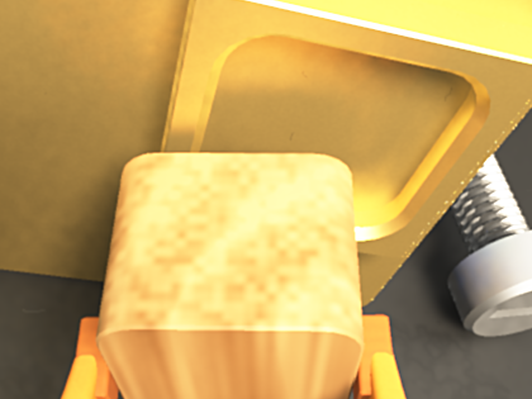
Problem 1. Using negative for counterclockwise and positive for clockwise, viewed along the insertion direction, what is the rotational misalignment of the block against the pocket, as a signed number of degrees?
-15°
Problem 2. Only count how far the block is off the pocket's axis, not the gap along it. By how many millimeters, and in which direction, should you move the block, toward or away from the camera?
16 mm toward the camera
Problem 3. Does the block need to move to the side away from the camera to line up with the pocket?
No
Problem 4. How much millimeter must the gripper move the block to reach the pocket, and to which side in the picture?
17 mm to the right
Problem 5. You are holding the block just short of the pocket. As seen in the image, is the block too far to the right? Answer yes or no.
No
